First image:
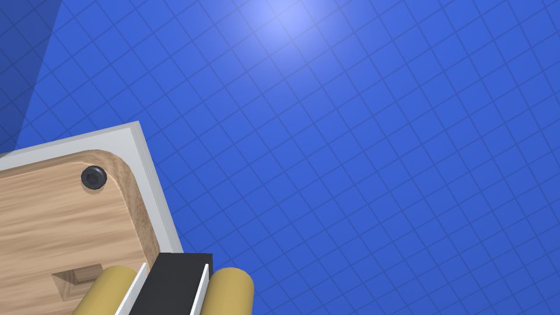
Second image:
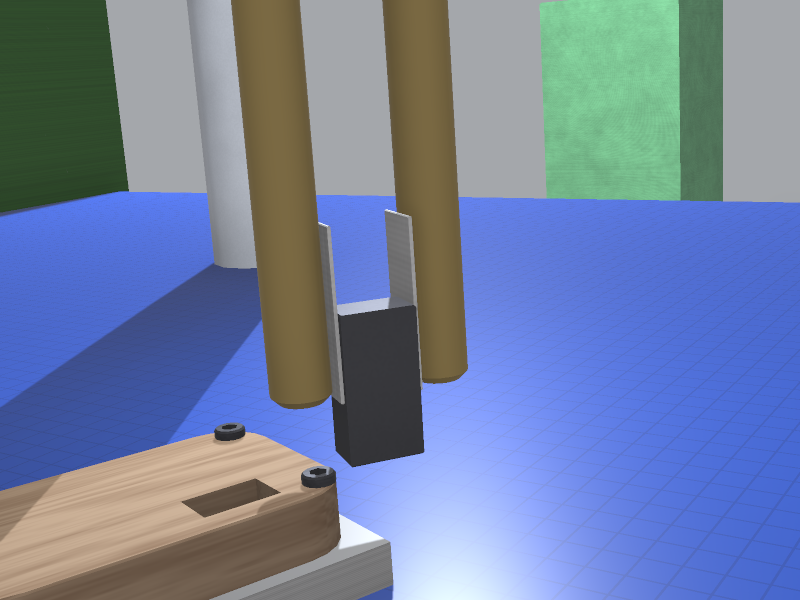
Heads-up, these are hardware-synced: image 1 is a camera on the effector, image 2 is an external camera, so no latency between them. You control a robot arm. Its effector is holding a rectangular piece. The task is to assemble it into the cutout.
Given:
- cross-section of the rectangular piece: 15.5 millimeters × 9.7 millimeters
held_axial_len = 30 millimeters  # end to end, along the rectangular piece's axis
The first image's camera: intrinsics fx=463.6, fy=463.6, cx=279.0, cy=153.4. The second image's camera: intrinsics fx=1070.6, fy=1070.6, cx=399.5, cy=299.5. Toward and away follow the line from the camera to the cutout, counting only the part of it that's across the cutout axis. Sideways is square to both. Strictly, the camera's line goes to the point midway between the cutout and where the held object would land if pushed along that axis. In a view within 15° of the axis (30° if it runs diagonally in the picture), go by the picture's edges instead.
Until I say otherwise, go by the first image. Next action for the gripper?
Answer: Turn the rectangular piece 14.6 degrees counterclockwise, as seen from its rear end. Move the rectangular piece 24.6 mm left and 21.2 mm to the far side. Then slide it straight in.
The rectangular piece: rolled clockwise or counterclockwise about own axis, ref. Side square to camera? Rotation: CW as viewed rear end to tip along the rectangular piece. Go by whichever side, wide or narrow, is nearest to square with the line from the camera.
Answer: Counterclockwise
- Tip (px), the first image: (186, 266)
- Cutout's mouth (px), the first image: (81, 282)
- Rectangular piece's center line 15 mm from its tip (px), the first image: (175, 297)
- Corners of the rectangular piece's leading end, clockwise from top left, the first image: (159, 251), (212, 252), (213, 281), (161, 280)
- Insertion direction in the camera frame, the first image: [0.01, -0.30, 0.96]
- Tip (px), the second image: (379, 453)
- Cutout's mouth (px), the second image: (231, 497)
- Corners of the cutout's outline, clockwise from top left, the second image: (180, 501), (255, 478), (281, 492), (204, 517)
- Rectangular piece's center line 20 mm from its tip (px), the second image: (373, 357)
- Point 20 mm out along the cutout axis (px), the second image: (219, 394)
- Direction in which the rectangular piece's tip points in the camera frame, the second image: [0.06, 0.97, 0.22]
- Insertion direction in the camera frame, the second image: [0.07, 0.97, 0.22]
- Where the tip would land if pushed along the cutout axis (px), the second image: (379, 454)
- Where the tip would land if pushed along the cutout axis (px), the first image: (187, 266)
